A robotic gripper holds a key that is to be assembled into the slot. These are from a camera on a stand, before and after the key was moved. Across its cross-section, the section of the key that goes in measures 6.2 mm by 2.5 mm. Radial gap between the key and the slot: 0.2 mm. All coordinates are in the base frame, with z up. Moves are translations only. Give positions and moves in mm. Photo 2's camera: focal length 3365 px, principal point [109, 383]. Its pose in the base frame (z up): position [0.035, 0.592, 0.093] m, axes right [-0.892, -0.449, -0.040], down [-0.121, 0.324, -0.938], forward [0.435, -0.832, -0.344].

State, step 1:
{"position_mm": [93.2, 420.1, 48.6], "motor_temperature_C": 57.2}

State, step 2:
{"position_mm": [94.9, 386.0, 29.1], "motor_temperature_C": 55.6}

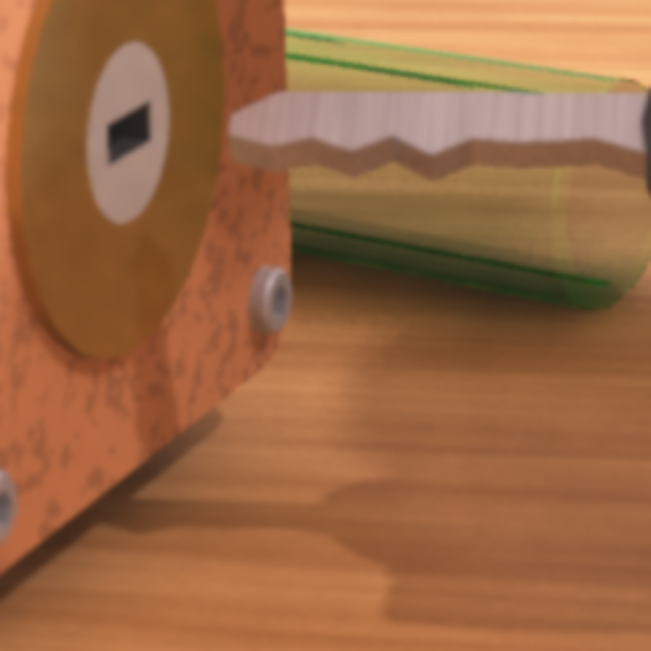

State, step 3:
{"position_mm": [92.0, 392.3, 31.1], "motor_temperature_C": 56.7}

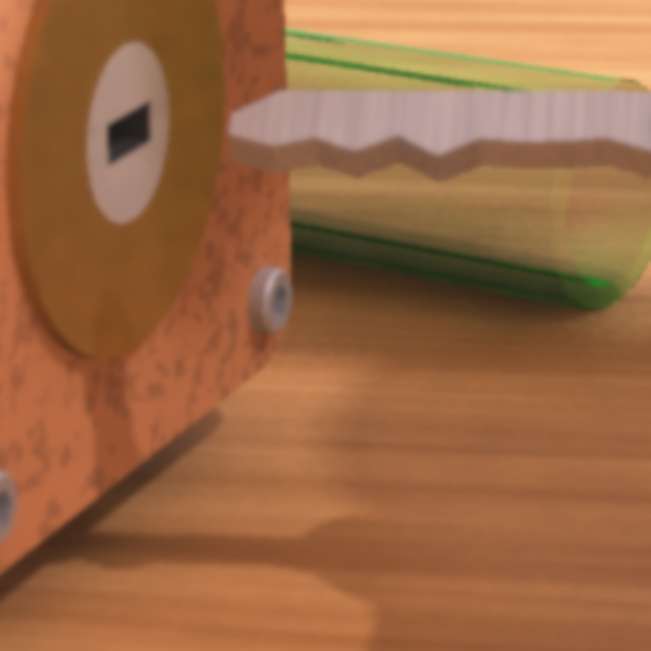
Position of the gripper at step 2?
[94.9, 386.0, 29.1]
